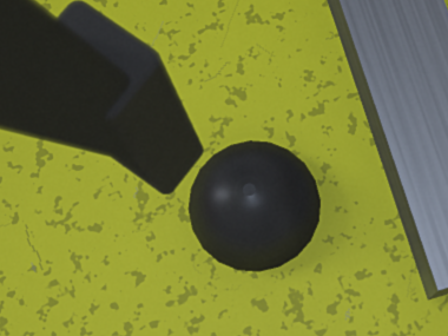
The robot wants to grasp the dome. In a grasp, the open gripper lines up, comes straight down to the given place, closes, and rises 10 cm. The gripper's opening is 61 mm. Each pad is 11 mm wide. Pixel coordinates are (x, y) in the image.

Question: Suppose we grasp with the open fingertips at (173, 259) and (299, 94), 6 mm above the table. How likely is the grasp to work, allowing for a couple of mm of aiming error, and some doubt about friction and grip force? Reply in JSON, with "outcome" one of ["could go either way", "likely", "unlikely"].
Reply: {"outcome": "could go either way"}
